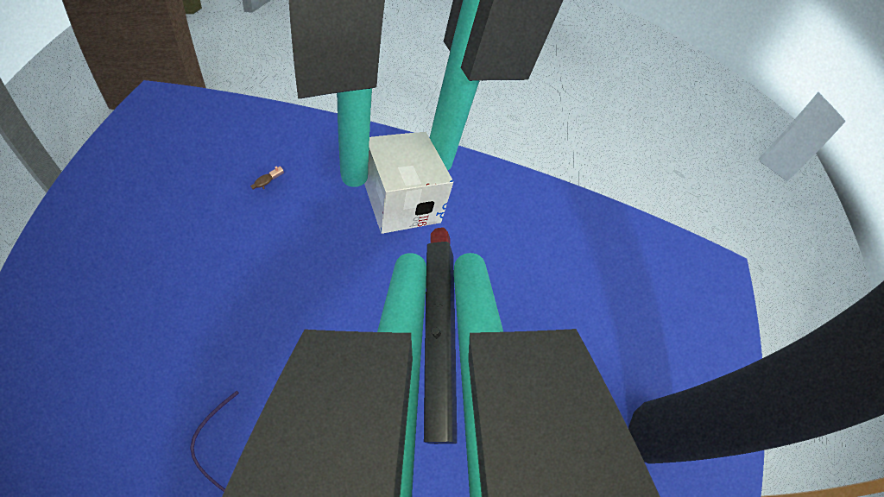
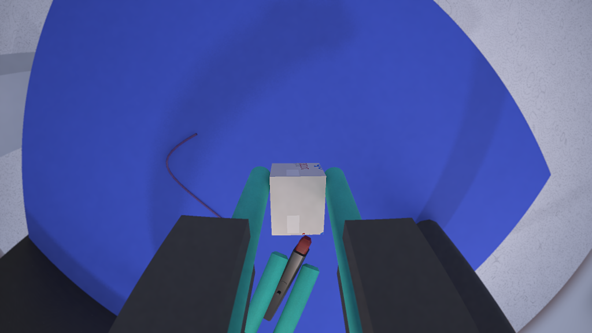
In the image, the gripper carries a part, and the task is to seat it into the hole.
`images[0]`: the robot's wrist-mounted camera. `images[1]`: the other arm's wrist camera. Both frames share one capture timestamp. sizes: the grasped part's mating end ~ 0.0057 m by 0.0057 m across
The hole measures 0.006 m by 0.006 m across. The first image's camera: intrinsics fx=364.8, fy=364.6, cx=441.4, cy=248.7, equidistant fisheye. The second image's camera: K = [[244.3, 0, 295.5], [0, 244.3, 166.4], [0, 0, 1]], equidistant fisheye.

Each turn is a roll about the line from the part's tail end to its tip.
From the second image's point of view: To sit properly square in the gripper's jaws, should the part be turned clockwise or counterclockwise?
Counterclockwise
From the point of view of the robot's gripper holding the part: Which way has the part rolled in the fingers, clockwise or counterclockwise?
Counterclockwise
